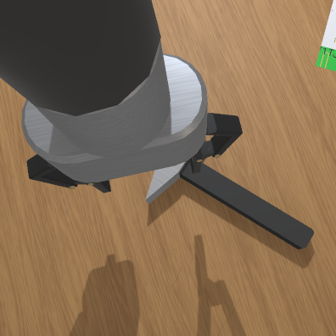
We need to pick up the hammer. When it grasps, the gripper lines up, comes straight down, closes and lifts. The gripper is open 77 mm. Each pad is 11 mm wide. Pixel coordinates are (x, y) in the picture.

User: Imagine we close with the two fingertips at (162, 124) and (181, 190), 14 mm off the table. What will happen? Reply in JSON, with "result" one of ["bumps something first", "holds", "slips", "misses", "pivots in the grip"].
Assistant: {"result": "holds"}
